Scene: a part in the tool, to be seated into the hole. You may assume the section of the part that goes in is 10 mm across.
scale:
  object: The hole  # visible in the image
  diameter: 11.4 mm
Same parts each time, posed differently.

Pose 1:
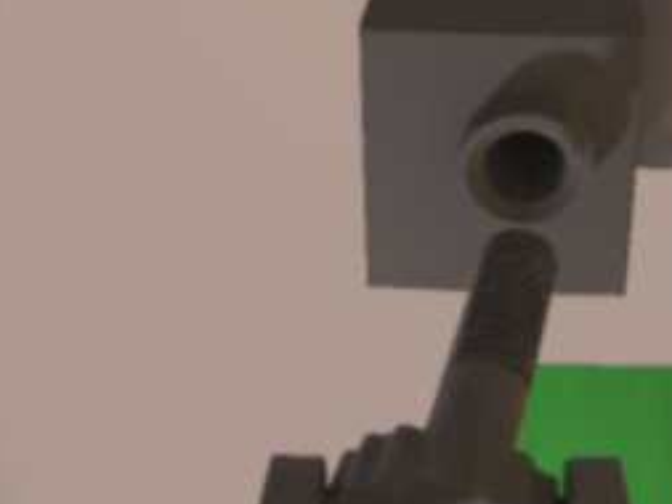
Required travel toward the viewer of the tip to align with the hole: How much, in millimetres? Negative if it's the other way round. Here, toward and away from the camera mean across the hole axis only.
5
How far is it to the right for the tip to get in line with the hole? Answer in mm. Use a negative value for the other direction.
0
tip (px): (520, 257)
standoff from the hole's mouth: 12 mm

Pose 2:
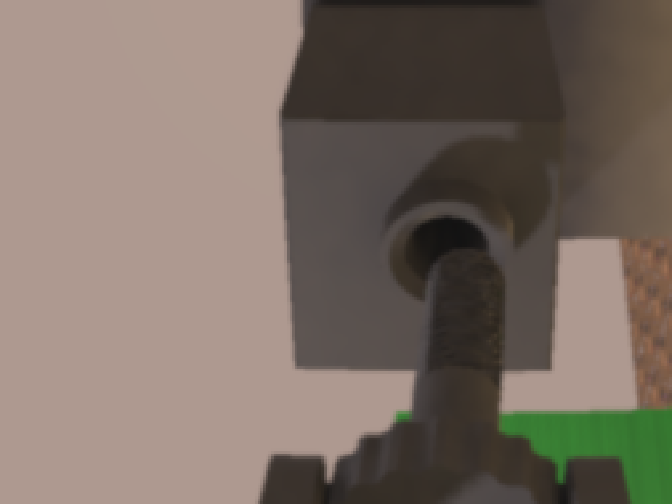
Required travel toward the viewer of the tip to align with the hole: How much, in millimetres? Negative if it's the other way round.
-1
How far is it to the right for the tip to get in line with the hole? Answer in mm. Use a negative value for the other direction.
-3
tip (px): (467, 279)
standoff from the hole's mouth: 7 mm

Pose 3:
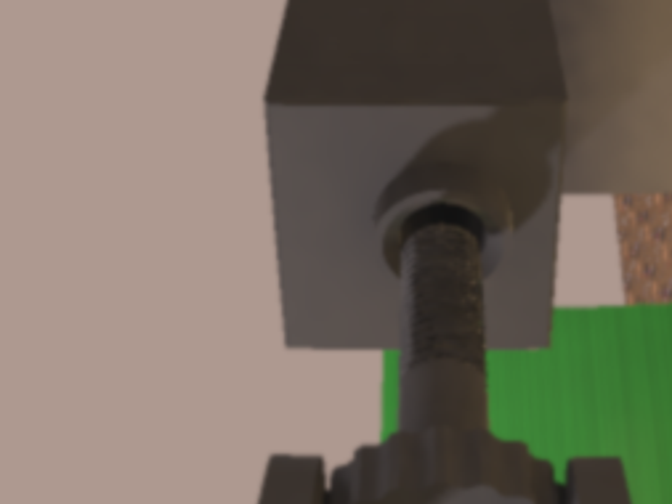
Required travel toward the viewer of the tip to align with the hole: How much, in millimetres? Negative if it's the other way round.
0
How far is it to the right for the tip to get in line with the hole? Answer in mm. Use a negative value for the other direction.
0
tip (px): (441, 253)
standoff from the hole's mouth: 2 mm

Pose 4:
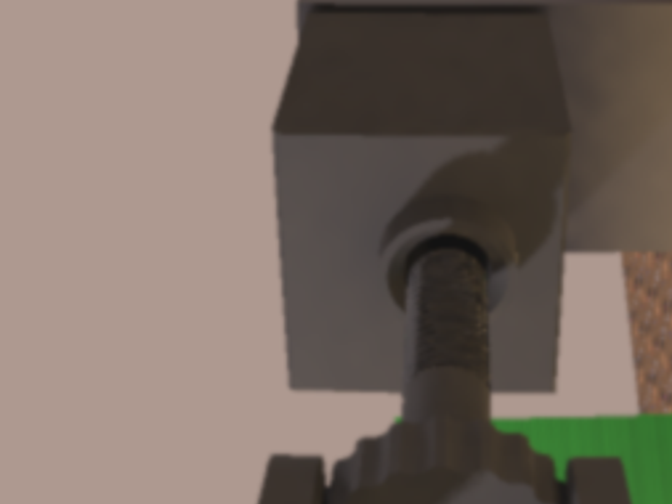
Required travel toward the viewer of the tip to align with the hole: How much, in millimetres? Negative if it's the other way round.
0
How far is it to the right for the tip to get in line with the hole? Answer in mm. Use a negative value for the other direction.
0
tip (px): (447, 279)
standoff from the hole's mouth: 0 mm

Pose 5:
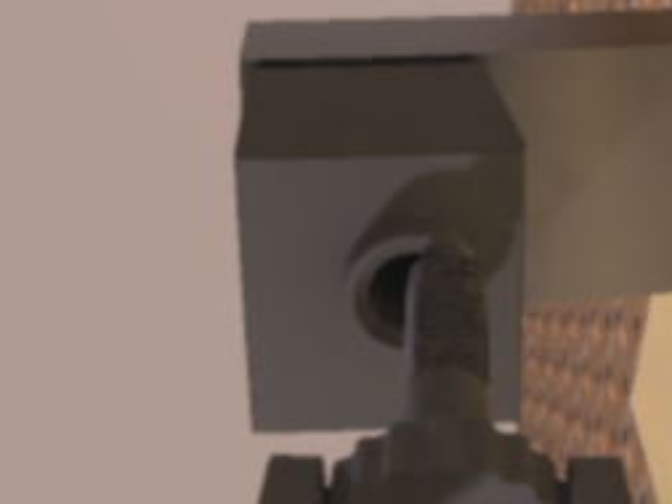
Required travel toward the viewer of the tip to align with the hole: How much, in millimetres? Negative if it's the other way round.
-2
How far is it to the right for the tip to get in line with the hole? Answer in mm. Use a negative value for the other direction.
-5
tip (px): (447, 279)
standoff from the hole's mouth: 1 mm

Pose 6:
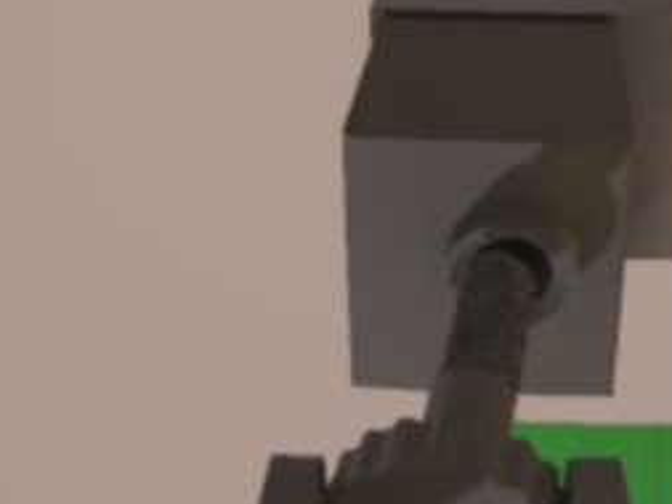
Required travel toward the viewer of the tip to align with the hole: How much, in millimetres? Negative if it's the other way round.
-2
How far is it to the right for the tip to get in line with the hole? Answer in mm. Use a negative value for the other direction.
2
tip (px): (495, 282)
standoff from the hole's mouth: 3 mm

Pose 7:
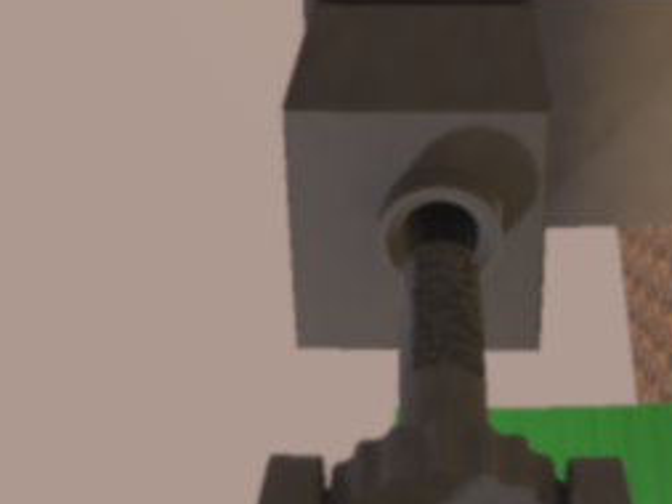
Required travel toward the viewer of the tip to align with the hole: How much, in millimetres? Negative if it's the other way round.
-6
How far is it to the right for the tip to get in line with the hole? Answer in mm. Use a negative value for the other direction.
0
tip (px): (440, 272)
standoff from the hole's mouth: 17 mm

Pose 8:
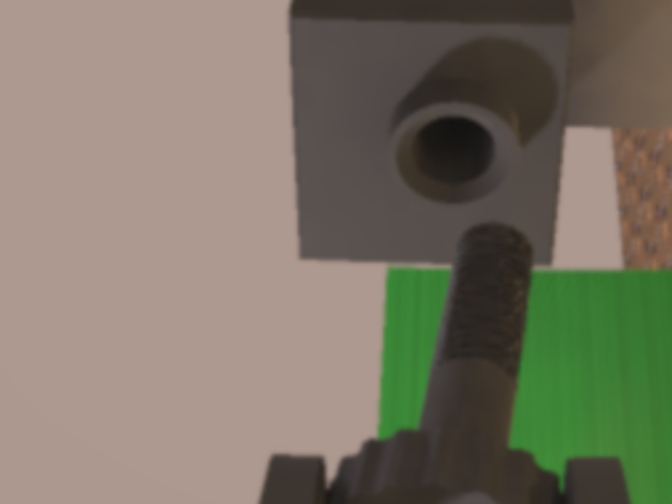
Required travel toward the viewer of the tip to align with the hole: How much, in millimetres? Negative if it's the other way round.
4
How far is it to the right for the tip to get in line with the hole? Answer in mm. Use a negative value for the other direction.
-5
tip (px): (495, 250)
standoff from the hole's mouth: 15 mm
